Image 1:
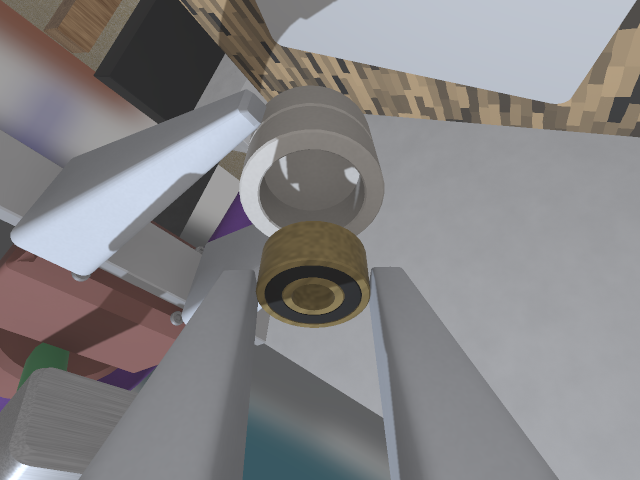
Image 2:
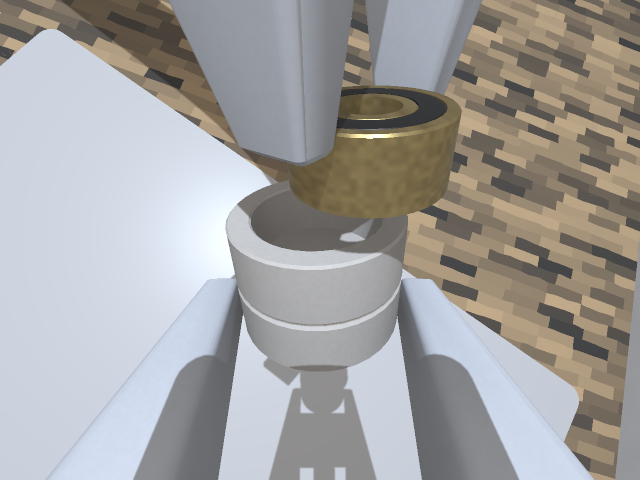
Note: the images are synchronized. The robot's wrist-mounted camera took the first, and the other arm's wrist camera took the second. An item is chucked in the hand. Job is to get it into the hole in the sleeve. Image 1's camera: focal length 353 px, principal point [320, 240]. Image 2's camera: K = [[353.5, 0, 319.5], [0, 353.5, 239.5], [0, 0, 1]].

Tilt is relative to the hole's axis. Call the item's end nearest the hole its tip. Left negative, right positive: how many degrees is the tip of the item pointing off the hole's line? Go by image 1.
2°
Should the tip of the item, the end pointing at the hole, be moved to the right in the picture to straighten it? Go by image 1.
No
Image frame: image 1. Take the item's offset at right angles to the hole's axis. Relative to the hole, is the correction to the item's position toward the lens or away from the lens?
Toward the lens
